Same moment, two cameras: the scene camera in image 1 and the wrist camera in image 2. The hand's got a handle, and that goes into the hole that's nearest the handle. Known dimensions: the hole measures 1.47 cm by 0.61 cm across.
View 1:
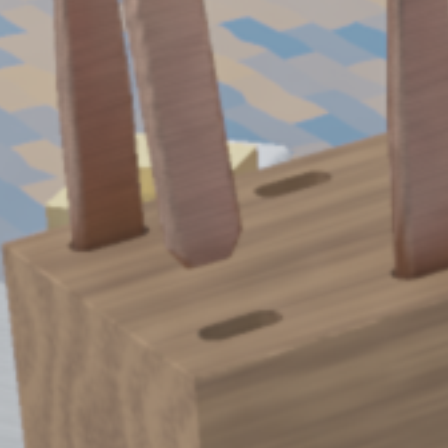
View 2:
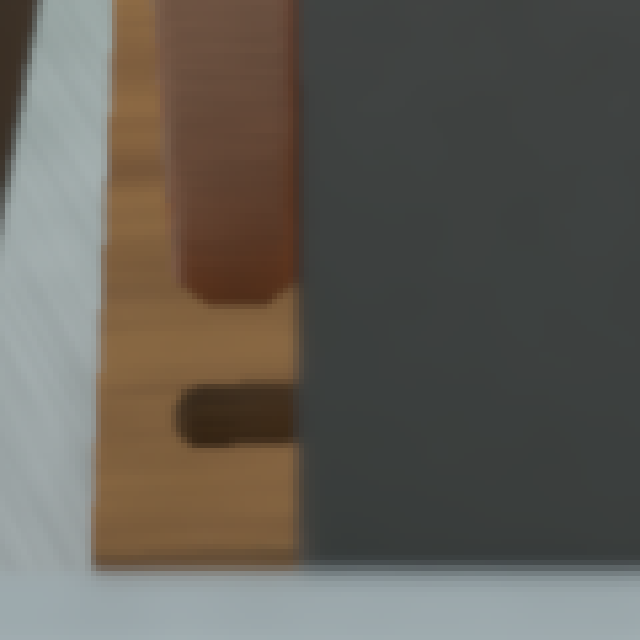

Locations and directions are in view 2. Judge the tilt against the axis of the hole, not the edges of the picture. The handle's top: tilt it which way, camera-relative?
Toward the camera.
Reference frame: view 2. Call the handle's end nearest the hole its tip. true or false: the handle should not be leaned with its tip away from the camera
false
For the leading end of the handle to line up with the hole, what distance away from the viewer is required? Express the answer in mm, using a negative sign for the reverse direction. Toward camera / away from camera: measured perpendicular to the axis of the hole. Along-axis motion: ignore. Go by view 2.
-8.1
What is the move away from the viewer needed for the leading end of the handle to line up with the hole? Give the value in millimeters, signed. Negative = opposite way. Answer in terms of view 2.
-8.1
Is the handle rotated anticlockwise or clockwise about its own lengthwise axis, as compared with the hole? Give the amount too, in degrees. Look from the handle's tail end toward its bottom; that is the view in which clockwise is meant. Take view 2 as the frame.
2° clockwise
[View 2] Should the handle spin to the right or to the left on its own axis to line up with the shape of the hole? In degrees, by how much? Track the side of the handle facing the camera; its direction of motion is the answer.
2° right
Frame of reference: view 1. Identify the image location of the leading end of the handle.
(208, 261)
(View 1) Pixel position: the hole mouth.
(239, 325)
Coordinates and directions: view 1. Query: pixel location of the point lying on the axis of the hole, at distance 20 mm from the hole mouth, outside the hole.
(230, 209)
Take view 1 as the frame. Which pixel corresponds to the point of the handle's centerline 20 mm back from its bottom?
(187, 140)
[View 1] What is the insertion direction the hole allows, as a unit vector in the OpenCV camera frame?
[0.06, 0.88, 0.47]
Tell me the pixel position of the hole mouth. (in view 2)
(245, 413)
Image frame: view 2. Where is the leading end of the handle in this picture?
(238, 293)
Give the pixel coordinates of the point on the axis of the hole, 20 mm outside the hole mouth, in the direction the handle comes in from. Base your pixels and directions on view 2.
(241, 319)
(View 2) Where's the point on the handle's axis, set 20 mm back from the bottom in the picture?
(232, 157)
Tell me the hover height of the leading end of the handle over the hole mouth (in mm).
8.2
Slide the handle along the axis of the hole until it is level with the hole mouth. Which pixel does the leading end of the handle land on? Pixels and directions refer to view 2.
(239, 331)
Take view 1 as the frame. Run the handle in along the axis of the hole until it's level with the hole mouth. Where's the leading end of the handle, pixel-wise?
(211, 308)
